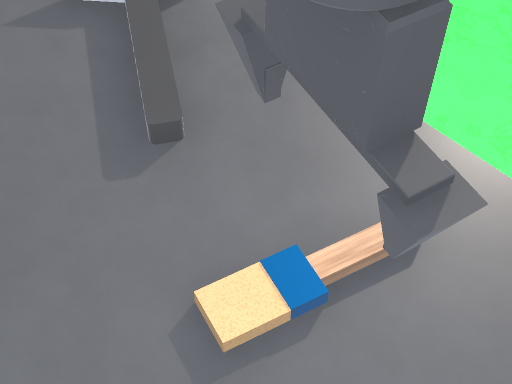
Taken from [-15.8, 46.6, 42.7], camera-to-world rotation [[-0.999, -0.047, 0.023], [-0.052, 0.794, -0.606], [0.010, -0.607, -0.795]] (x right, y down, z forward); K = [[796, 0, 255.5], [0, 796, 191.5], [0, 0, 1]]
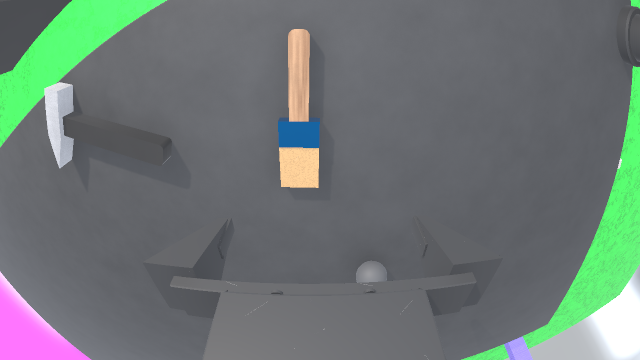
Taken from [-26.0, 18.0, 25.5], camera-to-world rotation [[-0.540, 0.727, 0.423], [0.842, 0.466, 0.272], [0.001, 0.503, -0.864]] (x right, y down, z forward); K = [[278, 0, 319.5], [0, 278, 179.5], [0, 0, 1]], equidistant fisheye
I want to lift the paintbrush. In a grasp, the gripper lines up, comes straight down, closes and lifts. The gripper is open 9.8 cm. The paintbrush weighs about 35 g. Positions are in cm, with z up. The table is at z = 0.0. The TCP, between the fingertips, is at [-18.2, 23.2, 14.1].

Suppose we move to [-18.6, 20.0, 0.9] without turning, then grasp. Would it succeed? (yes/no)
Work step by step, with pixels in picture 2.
Open fingertips: [243, 116] and [348, 113]
Their height above the table: 0.9 cm
Way in: clear.
The fingers overlap it by 0.3 cm from their tips.
Width at the pads: 1.8 cm
Once gripped, the pads press on it head-on.
Weight: about 35 g
Center of mass: [299, 124], 1.1 cm horizontally from the middle of where it's gripped
The pads can hold that.
Answer: yes

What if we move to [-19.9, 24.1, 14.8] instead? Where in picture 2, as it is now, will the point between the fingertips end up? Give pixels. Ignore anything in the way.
[357, 219]

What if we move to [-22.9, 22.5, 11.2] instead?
[359, 128]

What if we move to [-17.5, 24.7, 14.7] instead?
[339, 251]

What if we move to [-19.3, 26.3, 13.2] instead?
[378, 225]

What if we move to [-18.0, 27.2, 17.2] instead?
[386, 297]

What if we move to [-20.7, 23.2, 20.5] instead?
[367, 302]

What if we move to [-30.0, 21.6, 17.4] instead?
[487, 9]

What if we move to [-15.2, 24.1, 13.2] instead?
[308, 252]
